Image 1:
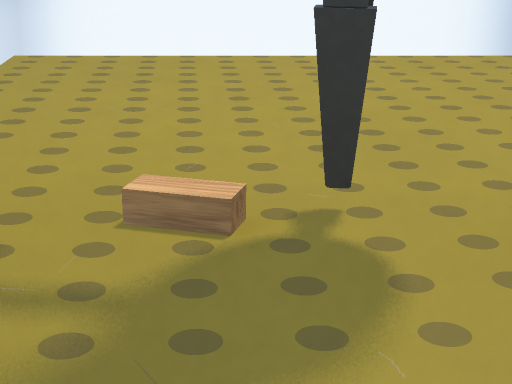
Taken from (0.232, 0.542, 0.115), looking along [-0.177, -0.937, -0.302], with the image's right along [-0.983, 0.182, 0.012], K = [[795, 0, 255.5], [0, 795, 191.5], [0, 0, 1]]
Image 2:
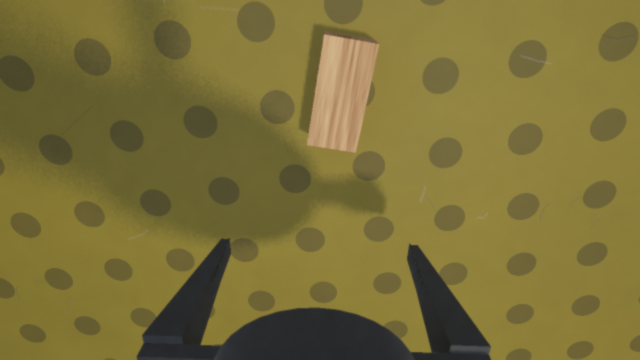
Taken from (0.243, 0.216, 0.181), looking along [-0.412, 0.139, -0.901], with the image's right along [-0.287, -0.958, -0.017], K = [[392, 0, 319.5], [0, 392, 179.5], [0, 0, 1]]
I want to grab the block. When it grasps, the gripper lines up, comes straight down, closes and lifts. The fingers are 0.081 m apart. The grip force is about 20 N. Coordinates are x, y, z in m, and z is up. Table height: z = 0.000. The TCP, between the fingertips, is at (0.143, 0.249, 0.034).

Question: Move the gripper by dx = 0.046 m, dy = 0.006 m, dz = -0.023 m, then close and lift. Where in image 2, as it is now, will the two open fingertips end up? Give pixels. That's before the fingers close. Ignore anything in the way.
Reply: (192, 140) and (367, 146)

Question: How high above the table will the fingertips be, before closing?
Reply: 0.011 m

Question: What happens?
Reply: It slips out as the fingers close.
